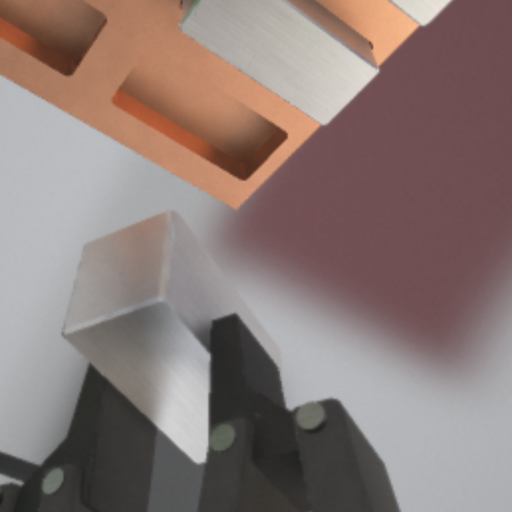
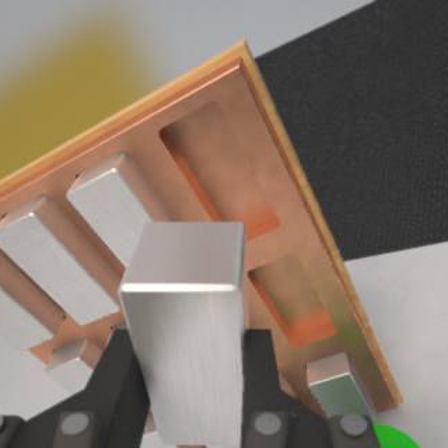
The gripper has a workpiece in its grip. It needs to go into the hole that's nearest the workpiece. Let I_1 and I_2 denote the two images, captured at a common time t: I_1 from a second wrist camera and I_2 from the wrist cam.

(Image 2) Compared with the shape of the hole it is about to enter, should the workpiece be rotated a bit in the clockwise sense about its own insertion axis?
No
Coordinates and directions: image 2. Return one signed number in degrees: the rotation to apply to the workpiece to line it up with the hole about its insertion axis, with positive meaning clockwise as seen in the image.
-26
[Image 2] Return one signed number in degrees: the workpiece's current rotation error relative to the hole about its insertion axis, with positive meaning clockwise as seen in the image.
26
